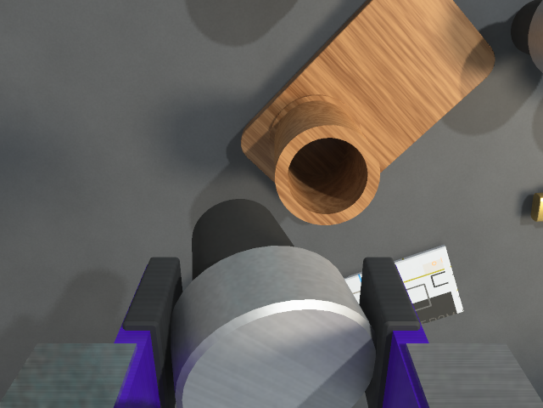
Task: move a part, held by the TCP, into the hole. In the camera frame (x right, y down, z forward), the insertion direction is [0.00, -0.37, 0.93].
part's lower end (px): [235, 236]
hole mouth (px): [327, 177]
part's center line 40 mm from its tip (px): [277, 366]
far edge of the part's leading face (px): [238, 269]
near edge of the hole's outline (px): [325, 138]
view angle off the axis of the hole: 20 deg
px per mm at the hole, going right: 3.1
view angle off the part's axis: 36 deg
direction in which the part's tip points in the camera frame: [-0.24, -0.50, 0.83]
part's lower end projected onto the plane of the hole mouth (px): [244, 179]
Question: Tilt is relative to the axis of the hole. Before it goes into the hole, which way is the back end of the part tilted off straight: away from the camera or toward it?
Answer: The back end is tilted 11° away from the camera.
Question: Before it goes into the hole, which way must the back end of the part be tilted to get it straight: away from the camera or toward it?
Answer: The back end must be tilted 11° toward the camera.
